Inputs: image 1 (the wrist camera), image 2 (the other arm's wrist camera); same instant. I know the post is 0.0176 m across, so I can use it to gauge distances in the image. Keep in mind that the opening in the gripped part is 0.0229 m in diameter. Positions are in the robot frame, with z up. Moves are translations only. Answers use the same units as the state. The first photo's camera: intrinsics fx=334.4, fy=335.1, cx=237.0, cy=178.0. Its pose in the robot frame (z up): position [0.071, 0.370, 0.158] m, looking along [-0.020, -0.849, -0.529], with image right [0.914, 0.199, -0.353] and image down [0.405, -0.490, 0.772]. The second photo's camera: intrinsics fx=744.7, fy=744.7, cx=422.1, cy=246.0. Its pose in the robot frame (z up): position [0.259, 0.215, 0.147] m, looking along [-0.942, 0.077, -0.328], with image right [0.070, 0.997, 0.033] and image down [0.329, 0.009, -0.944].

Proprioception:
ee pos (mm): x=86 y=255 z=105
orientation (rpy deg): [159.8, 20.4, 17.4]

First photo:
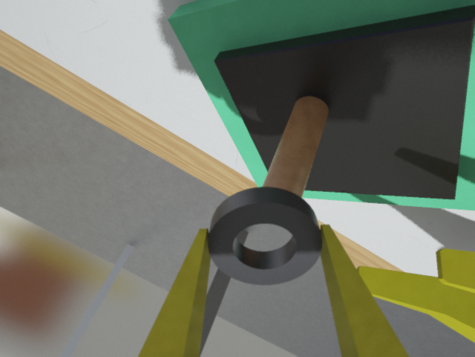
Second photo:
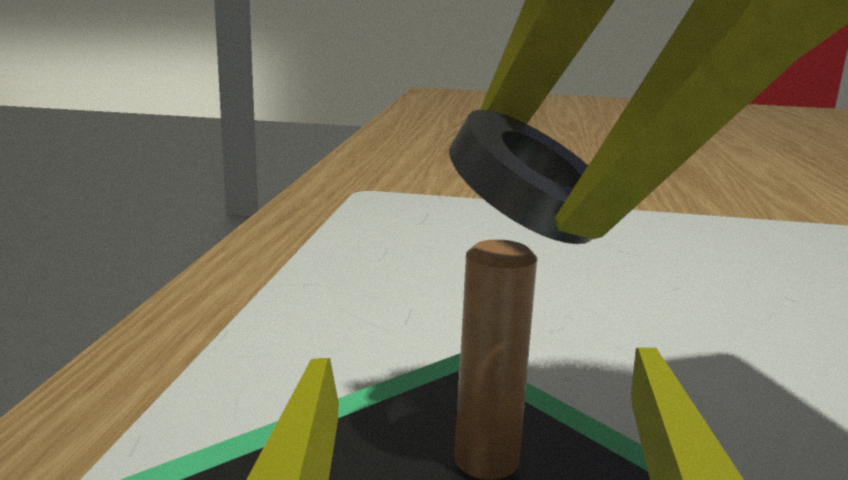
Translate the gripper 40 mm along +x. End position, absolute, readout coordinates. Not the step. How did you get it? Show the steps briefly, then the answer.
Now at x=86 y=255 z=105
Move by x=40 y=0 z=0
x: 86 + 40 = 126
y: 255 + 0 = 255
z: 105 + 0 = 105
So: x=126 y=255 z=105
